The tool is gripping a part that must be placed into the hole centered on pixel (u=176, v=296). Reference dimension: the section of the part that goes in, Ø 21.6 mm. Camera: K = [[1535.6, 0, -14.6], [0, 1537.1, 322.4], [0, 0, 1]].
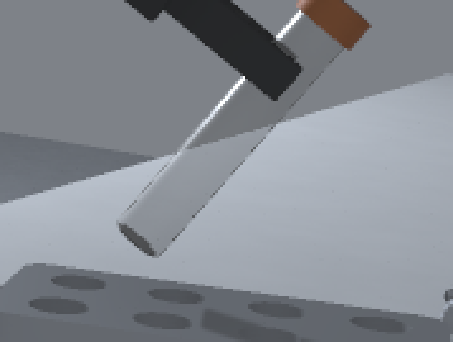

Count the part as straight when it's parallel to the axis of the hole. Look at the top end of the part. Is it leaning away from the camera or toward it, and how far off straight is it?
Toward the camera, 3 degrees

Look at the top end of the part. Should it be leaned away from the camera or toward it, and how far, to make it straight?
Away from the camera, 3 degrees

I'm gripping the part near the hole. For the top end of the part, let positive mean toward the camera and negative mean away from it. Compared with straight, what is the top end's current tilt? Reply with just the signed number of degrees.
3

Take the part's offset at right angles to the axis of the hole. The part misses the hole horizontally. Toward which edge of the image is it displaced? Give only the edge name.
left

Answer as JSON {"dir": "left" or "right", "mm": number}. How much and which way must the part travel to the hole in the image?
{"dir": "right", "mm": 17.6}

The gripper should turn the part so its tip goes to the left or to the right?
So the tip goes to the right.

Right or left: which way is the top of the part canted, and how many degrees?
Right, 34 degrees
